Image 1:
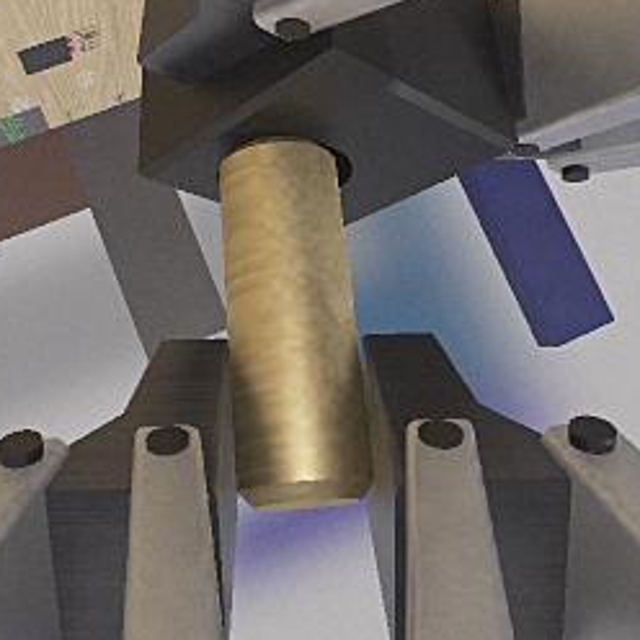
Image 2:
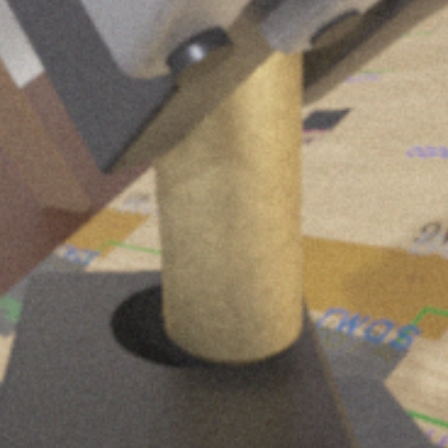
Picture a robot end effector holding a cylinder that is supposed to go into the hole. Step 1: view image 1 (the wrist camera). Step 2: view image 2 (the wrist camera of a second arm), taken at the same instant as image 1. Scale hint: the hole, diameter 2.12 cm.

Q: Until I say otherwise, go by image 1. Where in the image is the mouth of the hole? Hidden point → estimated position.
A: [284, 174]
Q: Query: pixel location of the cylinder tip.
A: [275, 156]
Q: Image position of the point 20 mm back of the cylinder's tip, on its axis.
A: [287, 285]
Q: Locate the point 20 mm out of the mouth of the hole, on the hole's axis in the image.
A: [292, 296]
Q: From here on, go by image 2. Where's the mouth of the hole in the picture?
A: [188, 321]
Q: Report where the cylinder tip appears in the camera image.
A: [233, 333]
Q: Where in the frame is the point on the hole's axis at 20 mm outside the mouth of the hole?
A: [188, 182]
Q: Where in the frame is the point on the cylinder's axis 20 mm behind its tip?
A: [227, 190]
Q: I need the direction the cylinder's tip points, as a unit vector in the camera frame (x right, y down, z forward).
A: [0.08, 0.92, 0.37]
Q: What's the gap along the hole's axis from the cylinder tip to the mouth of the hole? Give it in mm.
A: 0.5 mm
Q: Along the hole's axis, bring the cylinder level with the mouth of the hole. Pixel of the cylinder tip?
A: [233, 337]
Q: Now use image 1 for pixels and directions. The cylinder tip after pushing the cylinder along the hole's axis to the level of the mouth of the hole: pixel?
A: [275, 153]
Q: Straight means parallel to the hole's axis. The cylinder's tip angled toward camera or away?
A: toward
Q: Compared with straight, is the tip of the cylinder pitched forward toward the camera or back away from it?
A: The tip is pitched forward toward the camera.
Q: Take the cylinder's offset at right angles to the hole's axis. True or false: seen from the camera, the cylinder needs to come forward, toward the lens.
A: False
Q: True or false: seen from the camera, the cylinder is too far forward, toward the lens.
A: True
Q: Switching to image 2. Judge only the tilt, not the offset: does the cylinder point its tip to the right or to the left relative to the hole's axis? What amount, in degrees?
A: 3 degrees right
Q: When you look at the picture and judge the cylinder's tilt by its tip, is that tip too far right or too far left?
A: The tip is too far right.
